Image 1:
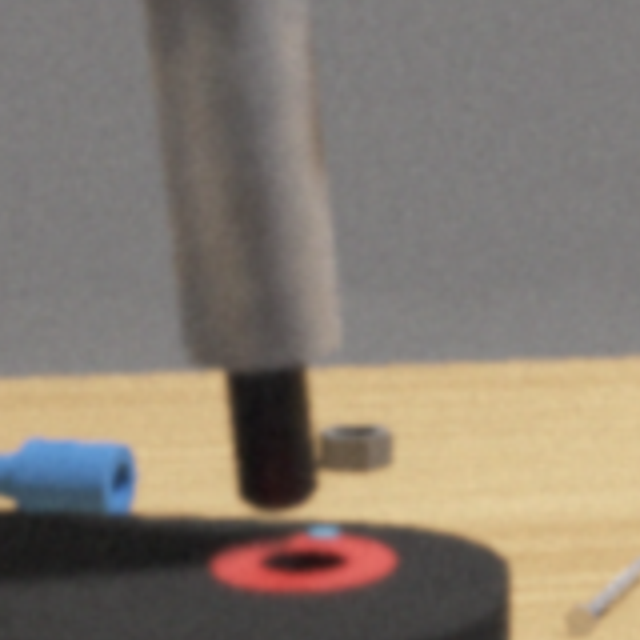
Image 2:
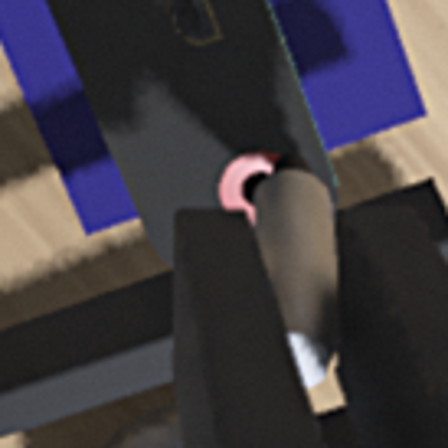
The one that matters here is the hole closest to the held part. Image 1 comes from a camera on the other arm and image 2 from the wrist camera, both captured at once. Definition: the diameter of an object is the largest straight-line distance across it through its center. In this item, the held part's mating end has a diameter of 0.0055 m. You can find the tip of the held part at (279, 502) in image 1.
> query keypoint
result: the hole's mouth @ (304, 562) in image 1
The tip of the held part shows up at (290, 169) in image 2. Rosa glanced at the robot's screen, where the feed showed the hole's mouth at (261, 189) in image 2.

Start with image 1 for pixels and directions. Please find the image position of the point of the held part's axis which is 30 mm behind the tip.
(232, 58)

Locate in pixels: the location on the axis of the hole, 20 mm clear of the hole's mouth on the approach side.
(299, 256)

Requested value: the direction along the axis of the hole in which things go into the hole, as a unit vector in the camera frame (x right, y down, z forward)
[-0.01, 0.99, 0.17]

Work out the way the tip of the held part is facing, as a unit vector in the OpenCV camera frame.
[0.05, 0.96, 0.29]

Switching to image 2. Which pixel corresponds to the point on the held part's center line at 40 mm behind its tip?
(296, 323)

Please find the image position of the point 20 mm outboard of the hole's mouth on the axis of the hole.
(282, 259)

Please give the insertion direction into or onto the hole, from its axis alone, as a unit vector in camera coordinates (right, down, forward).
[0.04, -0.30, 0.95]

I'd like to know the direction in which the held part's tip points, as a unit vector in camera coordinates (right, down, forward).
[0.18, -0.30, 0.94]

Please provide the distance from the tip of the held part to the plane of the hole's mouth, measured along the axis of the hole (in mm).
2.5 mm

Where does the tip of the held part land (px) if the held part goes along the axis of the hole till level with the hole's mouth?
(288, 161)

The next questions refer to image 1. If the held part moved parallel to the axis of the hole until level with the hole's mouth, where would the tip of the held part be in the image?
(280, 539)

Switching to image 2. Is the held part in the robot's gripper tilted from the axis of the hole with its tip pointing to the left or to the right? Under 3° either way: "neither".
right

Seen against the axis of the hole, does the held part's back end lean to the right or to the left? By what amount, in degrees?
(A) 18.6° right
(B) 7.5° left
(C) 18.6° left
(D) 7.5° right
B

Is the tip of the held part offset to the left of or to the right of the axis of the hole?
right

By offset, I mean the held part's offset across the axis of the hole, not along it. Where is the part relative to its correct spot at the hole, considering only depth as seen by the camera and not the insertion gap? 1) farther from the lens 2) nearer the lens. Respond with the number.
2

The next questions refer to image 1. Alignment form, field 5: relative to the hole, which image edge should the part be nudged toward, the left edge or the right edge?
Right edge

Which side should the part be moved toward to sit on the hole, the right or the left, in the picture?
right

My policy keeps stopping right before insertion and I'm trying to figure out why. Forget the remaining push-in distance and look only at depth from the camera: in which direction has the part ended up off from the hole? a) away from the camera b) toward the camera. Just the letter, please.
a

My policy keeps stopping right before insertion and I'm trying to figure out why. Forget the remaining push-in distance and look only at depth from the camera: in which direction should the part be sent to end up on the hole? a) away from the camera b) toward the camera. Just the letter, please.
b
